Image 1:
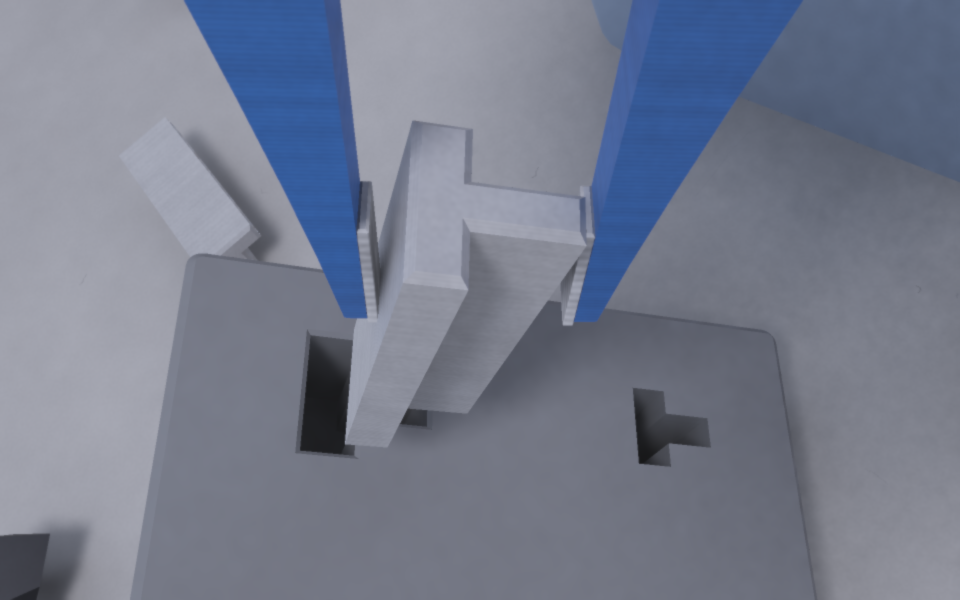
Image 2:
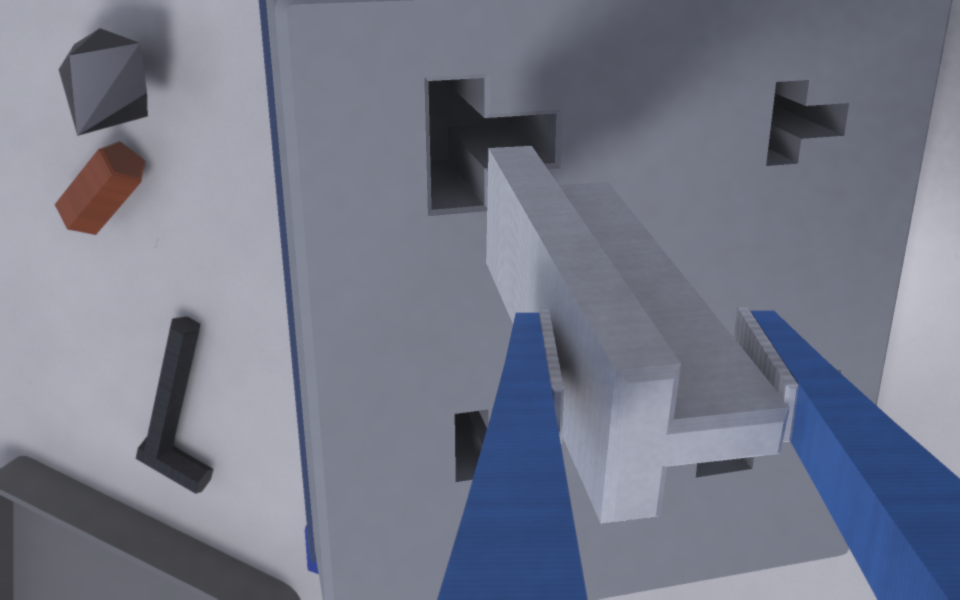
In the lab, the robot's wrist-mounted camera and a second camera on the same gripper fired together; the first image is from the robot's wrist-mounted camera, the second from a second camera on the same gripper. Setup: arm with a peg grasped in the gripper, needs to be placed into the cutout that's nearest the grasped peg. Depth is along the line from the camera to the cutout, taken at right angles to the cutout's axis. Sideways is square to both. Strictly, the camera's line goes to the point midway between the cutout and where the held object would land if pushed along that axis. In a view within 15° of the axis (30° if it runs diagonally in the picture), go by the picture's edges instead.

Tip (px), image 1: (408, 392)
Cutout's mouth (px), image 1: (368, 396)
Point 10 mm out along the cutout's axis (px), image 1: (378, 372)
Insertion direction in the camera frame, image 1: [-0.27, 0.46, 0.84]
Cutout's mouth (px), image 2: (495, 143)
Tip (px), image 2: (546, 200)
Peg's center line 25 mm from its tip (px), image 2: (593, 275)
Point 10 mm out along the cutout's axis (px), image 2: (511, 160)
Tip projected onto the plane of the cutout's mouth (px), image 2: (518, 172)
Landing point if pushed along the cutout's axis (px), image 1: (389, 426)
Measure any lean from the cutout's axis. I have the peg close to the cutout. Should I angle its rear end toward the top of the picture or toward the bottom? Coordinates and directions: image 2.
Top
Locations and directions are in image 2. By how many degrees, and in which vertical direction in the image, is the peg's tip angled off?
5° up
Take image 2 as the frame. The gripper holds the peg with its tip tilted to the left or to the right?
The tip is tilted to the right.
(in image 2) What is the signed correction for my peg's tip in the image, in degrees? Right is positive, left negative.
-3°
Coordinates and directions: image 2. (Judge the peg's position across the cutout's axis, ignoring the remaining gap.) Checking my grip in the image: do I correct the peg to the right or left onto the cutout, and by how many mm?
Left, 4.0 mm
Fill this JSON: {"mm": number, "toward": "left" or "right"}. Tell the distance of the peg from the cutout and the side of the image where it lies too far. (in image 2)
{"mm": 4.0, "toward": "right"}
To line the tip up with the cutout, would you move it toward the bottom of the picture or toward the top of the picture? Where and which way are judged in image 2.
Up
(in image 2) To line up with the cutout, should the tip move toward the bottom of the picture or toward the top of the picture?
Up
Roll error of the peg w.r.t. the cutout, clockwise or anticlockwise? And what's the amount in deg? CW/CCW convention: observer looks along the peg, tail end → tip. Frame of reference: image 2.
0°
